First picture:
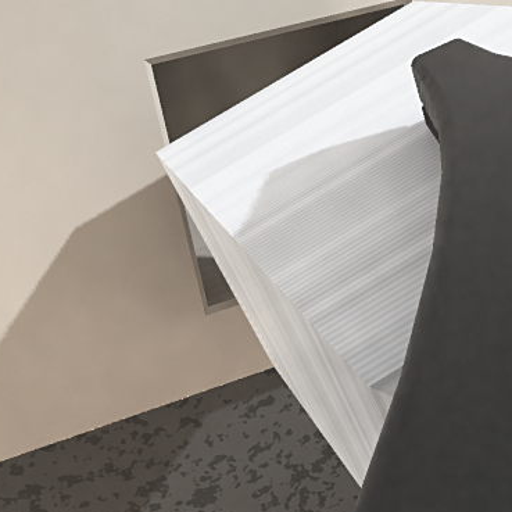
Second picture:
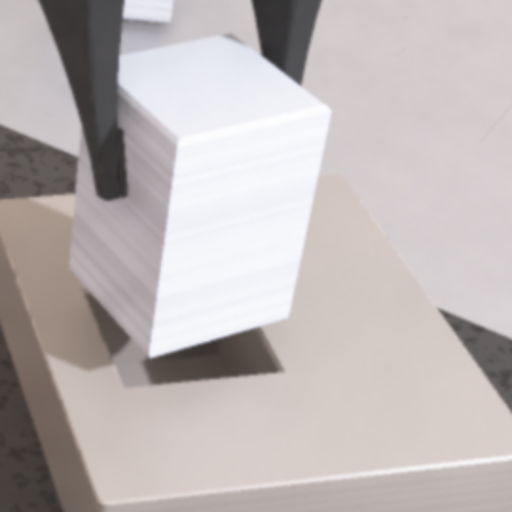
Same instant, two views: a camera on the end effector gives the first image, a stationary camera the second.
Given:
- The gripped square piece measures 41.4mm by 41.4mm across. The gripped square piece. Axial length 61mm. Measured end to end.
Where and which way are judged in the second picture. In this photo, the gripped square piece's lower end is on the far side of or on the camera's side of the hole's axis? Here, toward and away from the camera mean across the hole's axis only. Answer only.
Camera's side

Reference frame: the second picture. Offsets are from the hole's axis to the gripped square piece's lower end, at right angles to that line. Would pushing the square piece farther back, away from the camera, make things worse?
No

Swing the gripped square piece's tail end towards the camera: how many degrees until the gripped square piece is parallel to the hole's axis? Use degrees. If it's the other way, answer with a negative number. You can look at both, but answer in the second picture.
-0.5

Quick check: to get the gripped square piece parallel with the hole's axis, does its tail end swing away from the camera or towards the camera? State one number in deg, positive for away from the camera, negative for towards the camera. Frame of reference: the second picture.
0.5

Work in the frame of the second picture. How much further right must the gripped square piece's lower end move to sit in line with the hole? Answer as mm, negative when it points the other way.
2

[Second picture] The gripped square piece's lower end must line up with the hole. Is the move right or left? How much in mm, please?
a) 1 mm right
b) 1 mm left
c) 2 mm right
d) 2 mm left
c

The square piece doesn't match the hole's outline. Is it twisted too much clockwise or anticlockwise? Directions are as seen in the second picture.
anticlockwise
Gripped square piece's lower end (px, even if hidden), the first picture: [331, 200]
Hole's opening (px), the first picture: [301, 167]
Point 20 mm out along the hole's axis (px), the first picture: [356, 202]
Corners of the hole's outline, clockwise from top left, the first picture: [152, 65], [406, 4], [413, 243], [209, 309]
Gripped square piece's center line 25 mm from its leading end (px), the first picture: [420, 259]
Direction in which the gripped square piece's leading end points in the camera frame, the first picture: [-0.33, -0.47, 0.82]
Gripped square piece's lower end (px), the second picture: [176, 296]
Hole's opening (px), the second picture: [180, 329]
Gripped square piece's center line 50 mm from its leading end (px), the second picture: [200, 126]
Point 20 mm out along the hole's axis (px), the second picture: [189, 266]
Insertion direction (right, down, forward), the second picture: [-0.04, 0.76, 0.65]
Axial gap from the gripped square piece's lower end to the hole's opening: 11 mm
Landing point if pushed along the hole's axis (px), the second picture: [171, 330]
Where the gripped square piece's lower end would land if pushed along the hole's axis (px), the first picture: [303, 181]
